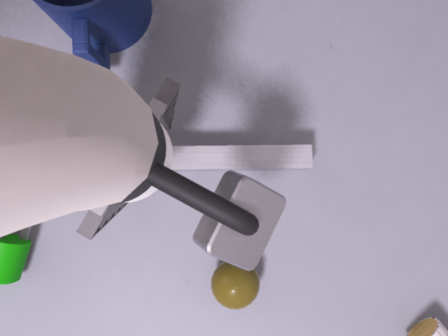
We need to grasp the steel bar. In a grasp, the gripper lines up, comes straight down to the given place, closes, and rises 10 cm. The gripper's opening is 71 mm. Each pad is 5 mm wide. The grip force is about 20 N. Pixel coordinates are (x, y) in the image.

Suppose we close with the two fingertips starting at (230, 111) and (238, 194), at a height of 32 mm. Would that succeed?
No
